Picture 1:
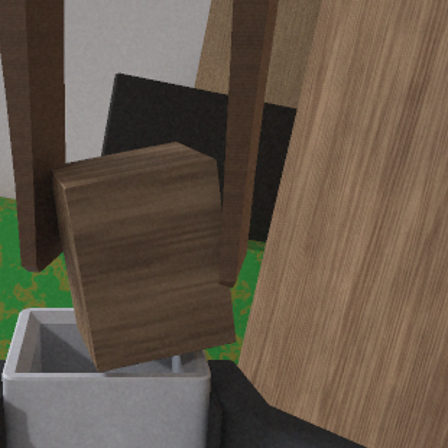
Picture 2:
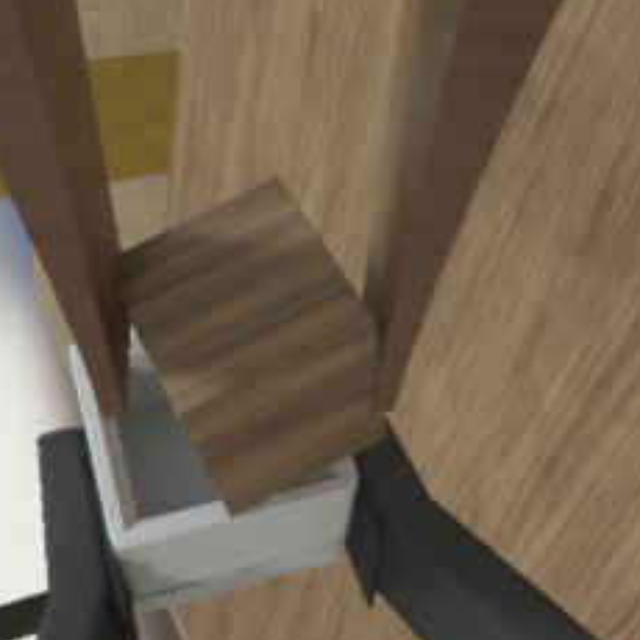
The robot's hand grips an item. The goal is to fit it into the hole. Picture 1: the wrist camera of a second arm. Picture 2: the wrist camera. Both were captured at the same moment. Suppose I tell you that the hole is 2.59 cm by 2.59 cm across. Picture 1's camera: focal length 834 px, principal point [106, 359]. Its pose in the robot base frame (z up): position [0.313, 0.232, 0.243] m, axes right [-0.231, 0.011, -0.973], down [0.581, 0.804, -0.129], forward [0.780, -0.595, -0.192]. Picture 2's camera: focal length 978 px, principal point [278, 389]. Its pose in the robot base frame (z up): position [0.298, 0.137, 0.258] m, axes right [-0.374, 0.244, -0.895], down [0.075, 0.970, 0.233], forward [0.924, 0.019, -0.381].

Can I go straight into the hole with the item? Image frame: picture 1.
No. Tilt the item's back end 9° right, pivoting on its leading end. Turn it 10° clockwise, as seen from its back end. Shift the item 7.9 mm left and 3.5 mm farther from the camera. Then guide it straight in.
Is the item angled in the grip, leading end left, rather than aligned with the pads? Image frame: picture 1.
No
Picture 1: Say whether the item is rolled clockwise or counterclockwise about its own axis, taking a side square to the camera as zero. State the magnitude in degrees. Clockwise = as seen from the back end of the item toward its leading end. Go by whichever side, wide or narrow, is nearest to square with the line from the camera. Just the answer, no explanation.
10° counterclockwise
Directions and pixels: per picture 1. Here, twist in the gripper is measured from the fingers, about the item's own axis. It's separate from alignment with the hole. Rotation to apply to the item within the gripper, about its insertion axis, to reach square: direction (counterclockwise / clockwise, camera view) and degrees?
clockwise, 25°
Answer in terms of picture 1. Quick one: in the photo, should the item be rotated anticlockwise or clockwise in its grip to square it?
It should be rotated clockwise in its grip.
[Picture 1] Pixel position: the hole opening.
[106, 339]
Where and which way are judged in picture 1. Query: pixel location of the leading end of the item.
[151, 334]
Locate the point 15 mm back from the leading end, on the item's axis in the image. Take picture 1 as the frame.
[139, 251]
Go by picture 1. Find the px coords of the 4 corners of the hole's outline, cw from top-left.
[39, 314], [173, 314], [185, 368], [27, 368]
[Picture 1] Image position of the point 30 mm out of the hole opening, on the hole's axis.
[106, 170]
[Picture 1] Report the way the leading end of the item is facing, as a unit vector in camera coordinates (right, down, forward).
[0.16, 0.91, 0.38]
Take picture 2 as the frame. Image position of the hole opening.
[209, 409]
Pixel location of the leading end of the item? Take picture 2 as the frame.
[270, 410]
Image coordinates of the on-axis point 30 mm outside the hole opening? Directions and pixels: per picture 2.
[197, 279]
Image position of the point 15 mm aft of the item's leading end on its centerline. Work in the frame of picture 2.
[252, 355]
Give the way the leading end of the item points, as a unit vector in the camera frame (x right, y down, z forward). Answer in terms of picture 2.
[0.14, 0.47, 0.87]
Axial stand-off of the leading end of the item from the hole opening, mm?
2.3 mm
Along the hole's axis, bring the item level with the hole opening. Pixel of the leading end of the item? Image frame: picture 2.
[270, 418]
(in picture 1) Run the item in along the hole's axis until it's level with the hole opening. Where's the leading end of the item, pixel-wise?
[151, 346]
